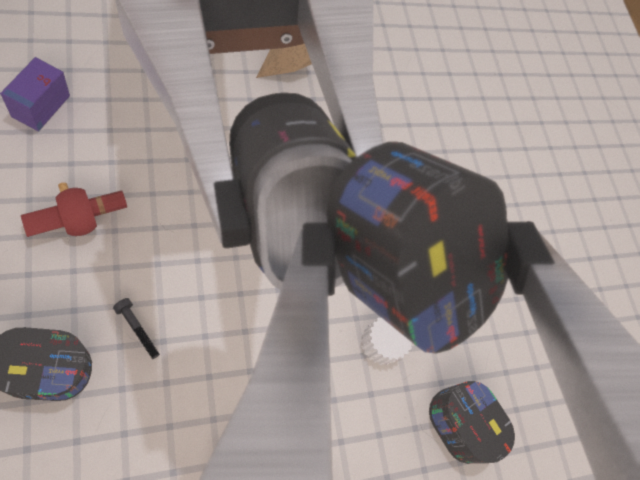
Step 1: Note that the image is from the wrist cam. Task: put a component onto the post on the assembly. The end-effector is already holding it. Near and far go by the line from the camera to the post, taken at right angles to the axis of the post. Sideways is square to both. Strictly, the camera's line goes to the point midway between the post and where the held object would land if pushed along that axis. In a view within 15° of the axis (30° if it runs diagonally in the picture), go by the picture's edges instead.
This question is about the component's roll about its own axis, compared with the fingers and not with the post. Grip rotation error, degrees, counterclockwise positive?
+16.0°

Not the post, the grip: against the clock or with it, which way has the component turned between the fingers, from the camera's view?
against

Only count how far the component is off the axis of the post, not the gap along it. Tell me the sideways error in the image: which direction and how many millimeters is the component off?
Right, 18.5 mm

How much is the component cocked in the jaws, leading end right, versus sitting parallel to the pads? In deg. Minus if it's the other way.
-32.1

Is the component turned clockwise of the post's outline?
No.

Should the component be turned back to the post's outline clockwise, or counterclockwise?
clockwise

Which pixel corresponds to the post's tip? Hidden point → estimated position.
(314, 230)

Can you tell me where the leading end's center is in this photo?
(383, 225)

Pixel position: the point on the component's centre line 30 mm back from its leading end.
(457, 270)

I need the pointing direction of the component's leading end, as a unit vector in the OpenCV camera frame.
[-0.54, -0.39, 0.75]

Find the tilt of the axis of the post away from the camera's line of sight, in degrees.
34.8°

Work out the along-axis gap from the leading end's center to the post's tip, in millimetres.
5.6 mm

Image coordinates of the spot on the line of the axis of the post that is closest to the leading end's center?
(318, 240)

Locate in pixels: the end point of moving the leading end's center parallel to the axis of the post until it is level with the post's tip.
(377, 215)

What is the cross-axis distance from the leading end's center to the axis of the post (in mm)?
19.7 mm
